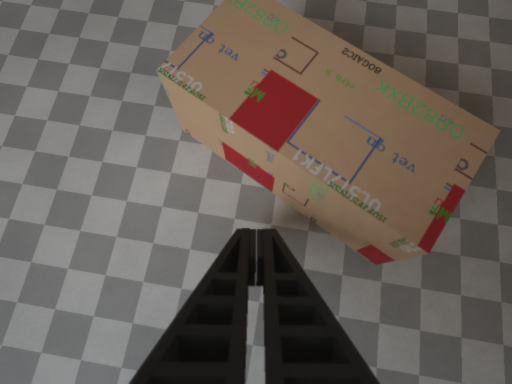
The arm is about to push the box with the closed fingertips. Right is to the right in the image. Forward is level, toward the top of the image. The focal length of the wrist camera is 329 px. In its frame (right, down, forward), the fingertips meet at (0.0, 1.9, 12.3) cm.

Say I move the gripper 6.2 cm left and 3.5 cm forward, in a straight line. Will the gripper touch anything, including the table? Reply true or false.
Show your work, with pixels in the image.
Path of the gripper's tip: (256, 242) to (101, 155)
Height above the table: 1.5 cm to 1.5 cm
Nothing is in the way.
Answer: false

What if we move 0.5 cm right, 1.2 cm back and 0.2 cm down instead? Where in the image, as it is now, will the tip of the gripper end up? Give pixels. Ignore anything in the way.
(270, 274)

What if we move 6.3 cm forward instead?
(256, 95)
